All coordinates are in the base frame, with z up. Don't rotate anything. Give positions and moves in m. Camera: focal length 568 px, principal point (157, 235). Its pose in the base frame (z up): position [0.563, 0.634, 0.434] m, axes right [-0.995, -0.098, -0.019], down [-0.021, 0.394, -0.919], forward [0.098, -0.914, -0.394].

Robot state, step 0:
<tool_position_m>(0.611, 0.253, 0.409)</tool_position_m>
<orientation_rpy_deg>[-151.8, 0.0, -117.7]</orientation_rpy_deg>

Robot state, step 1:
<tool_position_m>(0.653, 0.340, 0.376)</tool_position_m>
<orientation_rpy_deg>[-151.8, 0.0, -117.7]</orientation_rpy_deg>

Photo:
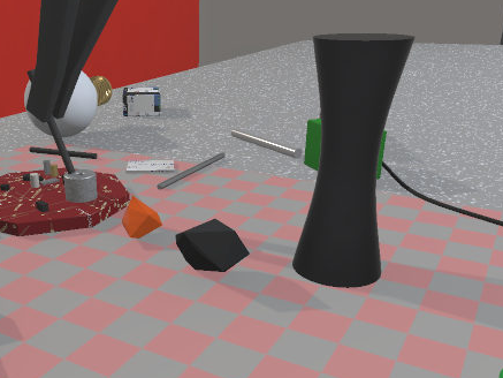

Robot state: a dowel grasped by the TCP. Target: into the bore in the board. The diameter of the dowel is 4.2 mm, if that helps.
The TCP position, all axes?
(0.653, 0.340, 0.376)
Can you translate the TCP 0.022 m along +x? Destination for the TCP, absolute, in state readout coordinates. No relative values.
(0.675, 0.340, 0.376)
